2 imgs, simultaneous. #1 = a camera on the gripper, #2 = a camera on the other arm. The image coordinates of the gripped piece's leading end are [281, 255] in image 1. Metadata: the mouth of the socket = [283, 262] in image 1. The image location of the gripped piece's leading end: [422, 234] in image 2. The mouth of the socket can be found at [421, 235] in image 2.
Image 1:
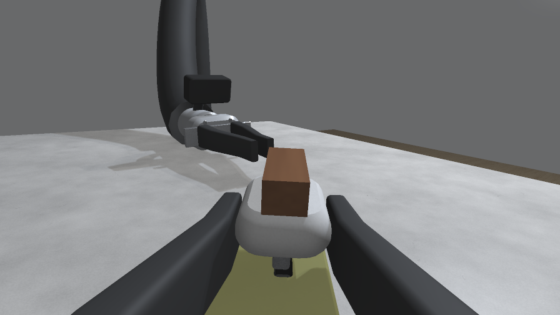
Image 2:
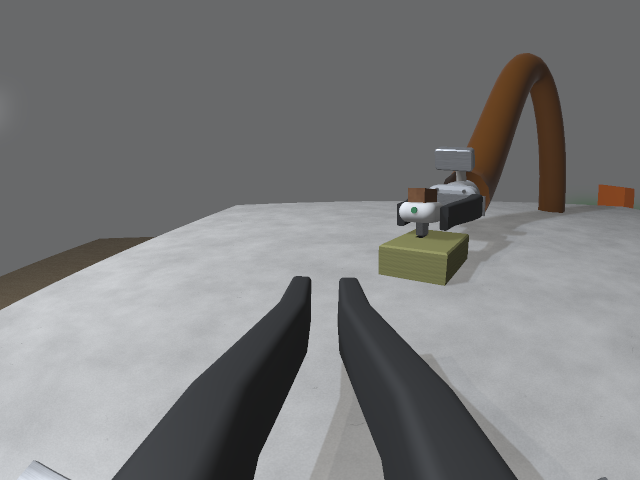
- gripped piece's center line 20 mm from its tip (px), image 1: [283, 213]
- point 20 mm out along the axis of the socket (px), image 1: [285, 218]
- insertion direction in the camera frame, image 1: [-0.03, 0.97, 0.24]
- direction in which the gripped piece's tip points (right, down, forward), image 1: [-0.05, 0.95, 0.31]
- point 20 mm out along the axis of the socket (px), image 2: [422, 214]
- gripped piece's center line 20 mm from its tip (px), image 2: [422, 212]
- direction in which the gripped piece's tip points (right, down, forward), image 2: [0.00, 0.99, 0.15]
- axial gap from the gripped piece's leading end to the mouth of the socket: 1.9 mm
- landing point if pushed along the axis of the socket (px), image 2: [422, 236]
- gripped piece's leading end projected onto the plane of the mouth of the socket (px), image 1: [281, 259]

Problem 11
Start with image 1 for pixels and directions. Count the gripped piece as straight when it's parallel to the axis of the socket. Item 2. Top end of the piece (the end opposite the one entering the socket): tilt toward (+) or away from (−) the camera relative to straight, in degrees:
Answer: 4°

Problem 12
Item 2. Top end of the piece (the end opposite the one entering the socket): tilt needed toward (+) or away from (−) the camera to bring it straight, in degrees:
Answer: -4°

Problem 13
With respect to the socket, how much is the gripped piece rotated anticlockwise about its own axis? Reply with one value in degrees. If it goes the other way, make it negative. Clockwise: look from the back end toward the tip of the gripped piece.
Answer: 0

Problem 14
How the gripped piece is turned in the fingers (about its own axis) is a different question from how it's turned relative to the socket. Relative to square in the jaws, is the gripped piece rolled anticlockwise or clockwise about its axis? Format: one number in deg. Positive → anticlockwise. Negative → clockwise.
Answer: 0

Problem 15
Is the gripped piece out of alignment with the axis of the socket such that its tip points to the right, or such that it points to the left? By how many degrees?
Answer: left, 1°

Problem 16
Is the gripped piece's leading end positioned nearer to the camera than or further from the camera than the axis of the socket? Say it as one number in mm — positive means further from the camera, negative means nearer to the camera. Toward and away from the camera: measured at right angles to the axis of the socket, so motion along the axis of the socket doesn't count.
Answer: 2.3

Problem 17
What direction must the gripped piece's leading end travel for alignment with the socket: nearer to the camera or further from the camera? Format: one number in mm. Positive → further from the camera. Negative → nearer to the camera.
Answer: -2.3
